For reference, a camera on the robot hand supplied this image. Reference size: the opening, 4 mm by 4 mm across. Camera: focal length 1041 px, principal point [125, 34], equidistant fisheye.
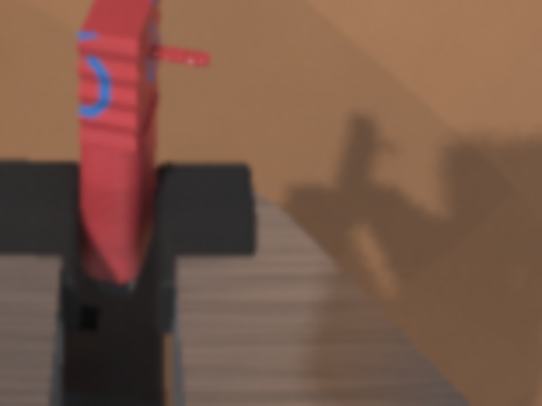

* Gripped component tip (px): [118, 282]
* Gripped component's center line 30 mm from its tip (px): [120, 86]
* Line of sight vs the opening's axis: 39 degrees
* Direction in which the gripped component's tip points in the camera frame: [-0.01, 0.80, 0.60]
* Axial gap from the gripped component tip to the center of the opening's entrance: 7 mm
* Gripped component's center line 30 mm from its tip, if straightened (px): [182, 90]
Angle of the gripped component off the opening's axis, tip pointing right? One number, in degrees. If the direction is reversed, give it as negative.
11
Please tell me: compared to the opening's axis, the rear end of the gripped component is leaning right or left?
Left
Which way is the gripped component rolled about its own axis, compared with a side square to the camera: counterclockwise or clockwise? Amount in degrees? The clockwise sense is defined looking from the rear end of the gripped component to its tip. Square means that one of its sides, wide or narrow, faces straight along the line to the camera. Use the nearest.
Unclear from this view: probably between 39 degrees clockwise and 4 degrees clockwise. A closer look or another angle would help.
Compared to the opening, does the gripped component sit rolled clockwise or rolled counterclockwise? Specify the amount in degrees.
Hard to tell from this view: probably between 31 degrees clockwise and 4 degrees counterclockwise. I'd look again from closer, or from another side.
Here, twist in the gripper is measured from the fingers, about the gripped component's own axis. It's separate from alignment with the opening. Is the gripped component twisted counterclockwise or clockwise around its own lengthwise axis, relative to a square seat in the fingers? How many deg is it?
Unclear from this view: somewhere between 35 degrees clockwise and 1 degree clockwise. I'd look again from closer, or from another side.
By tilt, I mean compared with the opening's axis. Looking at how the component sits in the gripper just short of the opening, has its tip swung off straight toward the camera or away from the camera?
Its tip has swung 3° away from the camera.
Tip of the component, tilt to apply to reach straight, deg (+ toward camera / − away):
3°
